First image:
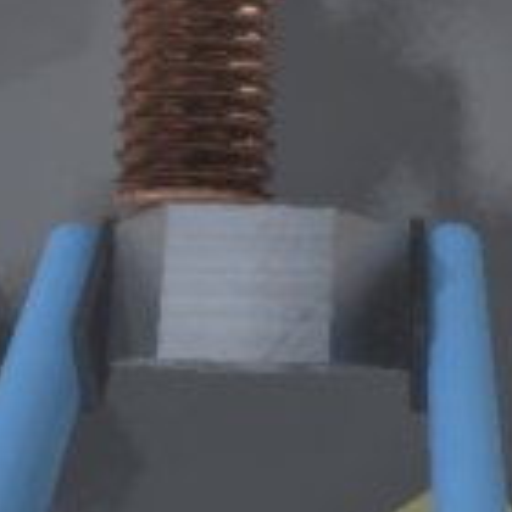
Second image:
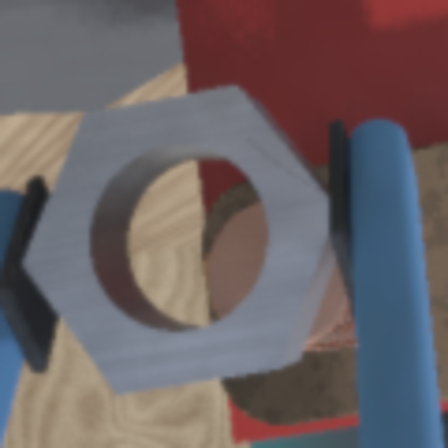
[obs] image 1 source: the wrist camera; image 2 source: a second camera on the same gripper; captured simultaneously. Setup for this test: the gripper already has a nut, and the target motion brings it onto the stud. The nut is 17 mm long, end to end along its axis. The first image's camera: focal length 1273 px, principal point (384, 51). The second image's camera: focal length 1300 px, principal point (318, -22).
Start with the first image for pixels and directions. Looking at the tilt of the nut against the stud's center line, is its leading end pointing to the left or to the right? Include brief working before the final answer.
Leading end at (264, 225)
10 mm back along its center line: (260, 307)
If it were straight, that would be at (262, 308)
The difference has a component of 2.7 px to the left
At about 8.25 px/mm, that's 2.7 / 8.25 = 0.3 mm
Its back end leans asin(0.3 / 10) = 2° that way, so its leading end points to the right
Answer: Right
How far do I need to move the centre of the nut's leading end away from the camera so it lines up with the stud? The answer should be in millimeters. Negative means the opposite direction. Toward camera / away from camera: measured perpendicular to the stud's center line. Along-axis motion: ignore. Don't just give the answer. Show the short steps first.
Leading end at (264, 225), stud at (193, 212)
Gap along the axis ≈ 1.0 mm
Pushed straight on, it lands at (264, 217)
Its miss has a component of 4.1 px further from the camera
Scale that way ≈ 0.99 px/mm
Offset = 4.1 / 0.99 = 4.1 mm
Answer: -4.1
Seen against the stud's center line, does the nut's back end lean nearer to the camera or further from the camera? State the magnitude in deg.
2 degrees nearer
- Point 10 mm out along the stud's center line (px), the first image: (190, 297)
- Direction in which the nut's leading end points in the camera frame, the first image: [0.03, -0.96, 0.28]
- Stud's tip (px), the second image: (278, 271)
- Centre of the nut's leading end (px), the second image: (209, 241)
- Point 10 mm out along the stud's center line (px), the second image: (262, 268)
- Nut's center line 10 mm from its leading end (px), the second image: (191, 238)
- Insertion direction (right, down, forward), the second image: [0.16, 0.26, 0.95]
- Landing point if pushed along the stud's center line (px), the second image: (210, 241)
